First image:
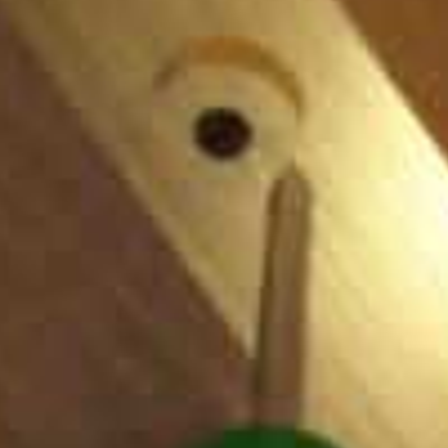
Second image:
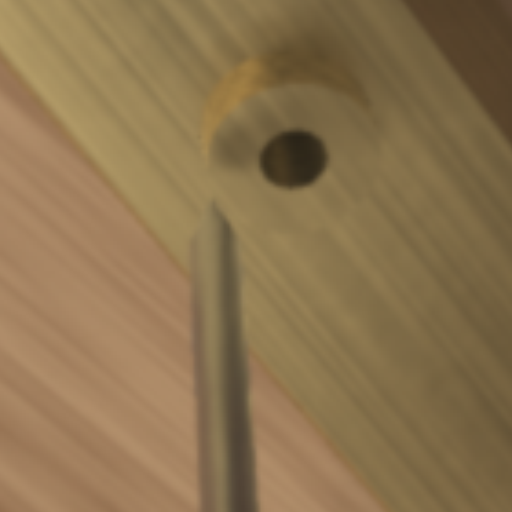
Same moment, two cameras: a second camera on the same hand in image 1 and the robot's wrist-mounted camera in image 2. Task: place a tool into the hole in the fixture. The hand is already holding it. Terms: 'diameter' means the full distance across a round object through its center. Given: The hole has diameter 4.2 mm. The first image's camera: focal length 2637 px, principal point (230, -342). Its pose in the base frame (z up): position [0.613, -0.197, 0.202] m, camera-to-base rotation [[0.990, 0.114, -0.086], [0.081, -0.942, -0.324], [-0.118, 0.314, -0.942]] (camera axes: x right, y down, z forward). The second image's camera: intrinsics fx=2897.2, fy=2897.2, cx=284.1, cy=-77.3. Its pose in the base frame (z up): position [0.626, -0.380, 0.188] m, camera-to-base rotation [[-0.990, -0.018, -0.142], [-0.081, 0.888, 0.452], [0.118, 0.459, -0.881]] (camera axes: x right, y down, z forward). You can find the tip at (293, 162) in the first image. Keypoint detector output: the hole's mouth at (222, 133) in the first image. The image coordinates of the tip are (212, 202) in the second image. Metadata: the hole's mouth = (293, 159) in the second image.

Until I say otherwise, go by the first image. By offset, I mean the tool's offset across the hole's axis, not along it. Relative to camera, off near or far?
Near
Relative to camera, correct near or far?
Far
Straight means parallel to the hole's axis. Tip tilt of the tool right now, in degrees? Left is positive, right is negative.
+3°
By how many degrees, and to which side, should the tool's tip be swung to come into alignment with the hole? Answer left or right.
3 degrees, right
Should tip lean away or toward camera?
toward
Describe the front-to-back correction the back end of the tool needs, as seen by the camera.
Leaning away from the camera
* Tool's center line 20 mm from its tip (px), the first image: (283, 315)
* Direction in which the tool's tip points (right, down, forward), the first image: [0.05, -0.28, 0.96]
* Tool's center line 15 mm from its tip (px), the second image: (221, 359)
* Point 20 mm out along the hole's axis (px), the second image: (338, 354)
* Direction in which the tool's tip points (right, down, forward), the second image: [-0.05, -0.49, 0.87]
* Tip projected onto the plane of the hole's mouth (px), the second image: (206, 168)
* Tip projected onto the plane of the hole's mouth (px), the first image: (298, 135)
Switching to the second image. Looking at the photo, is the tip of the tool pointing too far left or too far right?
It's pointing too far right.
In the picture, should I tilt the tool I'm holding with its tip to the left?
Yes
